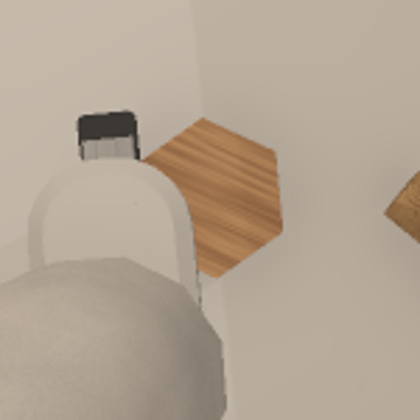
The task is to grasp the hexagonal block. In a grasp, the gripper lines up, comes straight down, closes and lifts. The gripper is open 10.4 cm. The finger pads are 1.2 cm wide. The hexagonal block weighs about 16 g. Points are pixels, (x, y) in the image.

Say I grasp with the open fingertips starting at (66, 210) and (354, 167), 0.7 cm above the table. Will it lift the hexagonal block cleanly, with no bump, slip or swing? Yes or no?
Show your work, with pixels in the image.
Way in: clear.
The fingers overlap it by 0.5 cm from their tips.
Width at the pads: 4.9 cm
Once gripped, the pads press on it head-on.
Weight: about 16 g
Center of mass: (210, 198), 0.3 cm horizontally from the middle of where it's gripped
The pads can hold that.
Answer: Yes
